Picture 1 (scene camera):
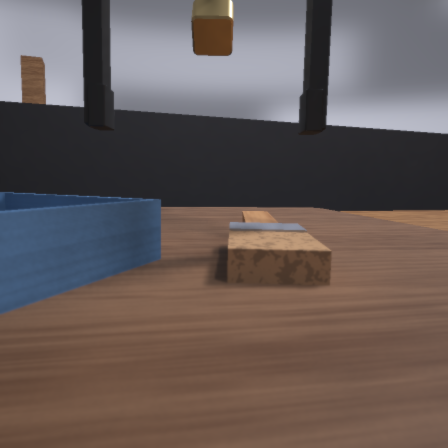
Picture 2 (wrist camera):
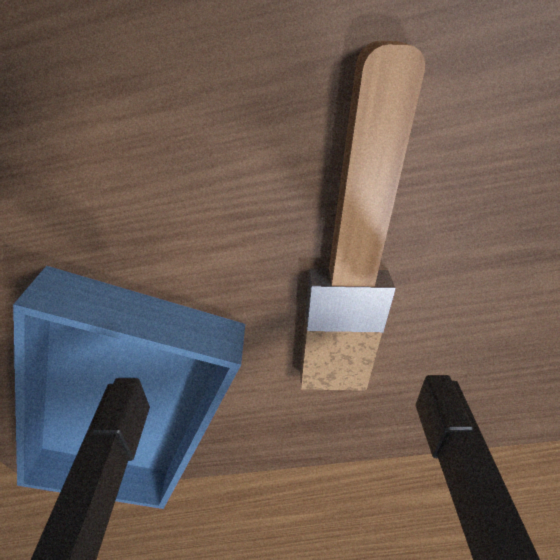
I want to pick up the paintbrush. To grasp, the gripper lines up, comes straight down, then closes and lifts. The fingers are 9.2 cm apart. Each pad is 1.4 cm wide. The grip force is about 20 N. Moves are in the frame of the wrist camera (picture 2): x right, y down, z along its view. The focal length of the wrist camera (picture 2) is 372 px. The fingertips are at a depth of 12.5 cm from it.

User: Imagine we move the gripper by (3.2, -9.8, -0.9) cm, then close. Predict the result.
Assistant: It's held firmly, and lifts cleanly.
